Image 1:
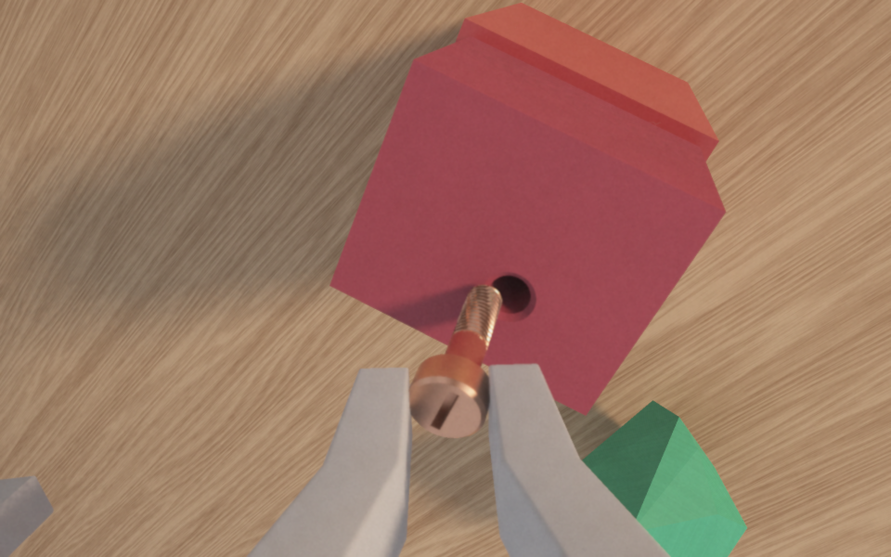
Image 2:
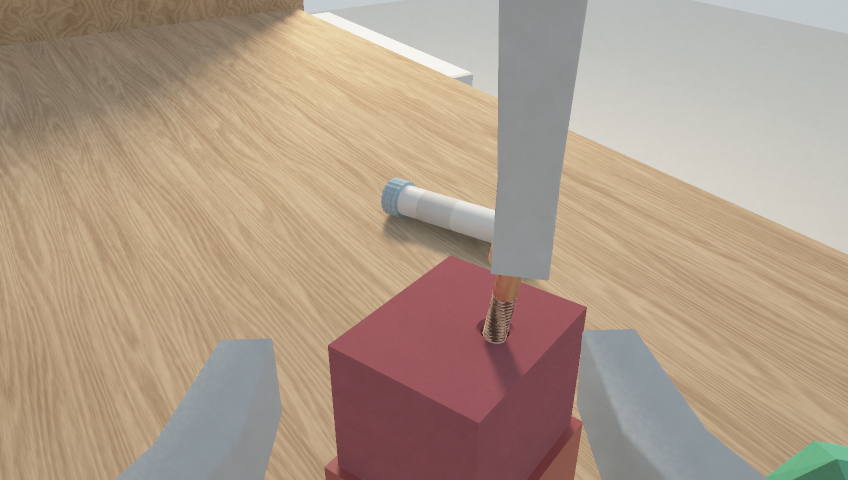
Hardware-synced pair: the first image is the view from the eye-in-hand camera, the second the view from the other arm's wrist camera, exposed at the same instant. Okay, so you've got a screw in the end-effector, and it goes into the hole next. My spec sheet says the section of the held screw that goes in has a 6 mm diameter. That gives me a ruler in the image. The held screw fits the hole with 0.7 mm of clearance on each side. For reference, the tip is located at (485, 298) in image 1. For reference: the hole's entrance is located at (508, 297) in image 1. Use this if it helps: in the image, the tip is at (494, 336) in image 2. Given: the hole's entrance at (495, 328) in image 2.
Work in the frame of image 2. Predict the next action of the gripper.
Swing the screw's rear end 8 degrees to the left, pivoting on its tip. Move the screw 3.9 mm further from the camera. Then push it straight in.
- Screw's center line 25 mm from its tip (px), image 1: (449, 397)
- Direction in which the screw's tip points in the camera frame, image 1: [0.25, -0.54, 0.81]
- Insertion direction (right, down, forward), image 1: [0.25, -0.41, 0.88]
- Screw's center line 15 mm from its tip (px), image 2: (506, 287)
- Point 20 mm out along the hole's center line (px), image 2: (499, 260)
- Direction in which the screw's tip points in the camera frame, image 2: [-0.14, 0.83, 0.53]
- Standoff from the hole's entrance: 0.5 mm
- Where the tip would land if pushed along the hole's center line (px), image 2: (494, 338)
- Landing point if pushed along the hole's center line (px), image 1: (485, 296)
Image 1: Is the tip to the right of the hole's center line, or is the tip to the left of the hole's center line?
Left
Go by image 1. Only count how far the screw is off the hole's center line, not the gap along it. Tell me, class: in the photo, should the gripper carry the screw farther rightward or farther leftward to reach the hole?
It should carry it farther rightward.
